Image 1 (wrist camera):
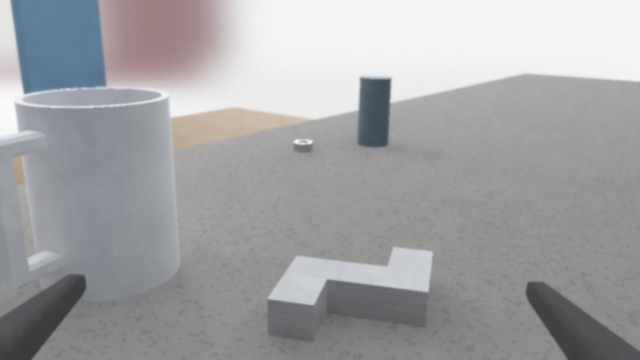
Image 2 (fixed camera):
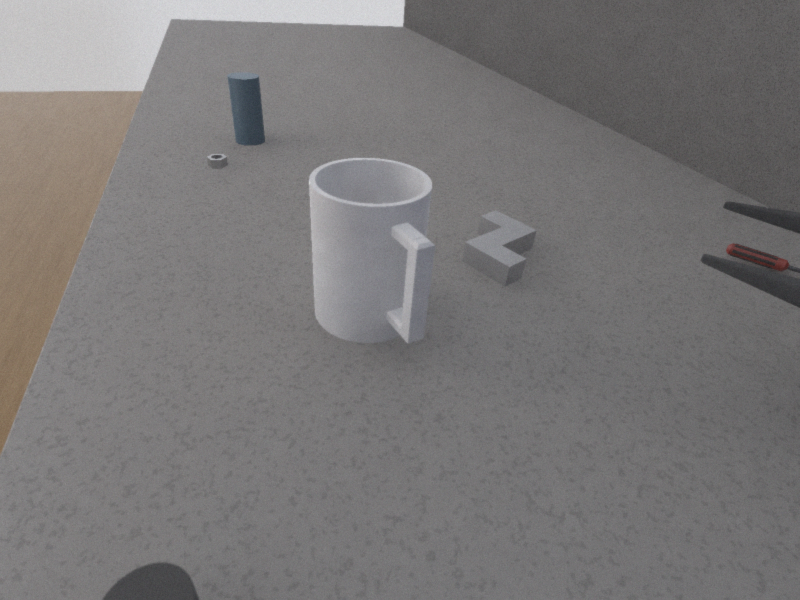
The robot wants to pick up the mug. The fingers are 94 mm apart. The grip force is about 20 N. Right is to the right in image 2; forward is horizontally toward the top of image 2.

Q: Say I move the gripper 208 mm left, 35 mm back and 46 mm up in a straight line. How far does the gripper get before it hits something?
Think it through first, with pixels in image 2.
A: Path of the gripper's tip: (714, 228) to (393, 156)
Height above the table: 89 mm to 135 mm
Nothing is in the way.
Answer: All the way
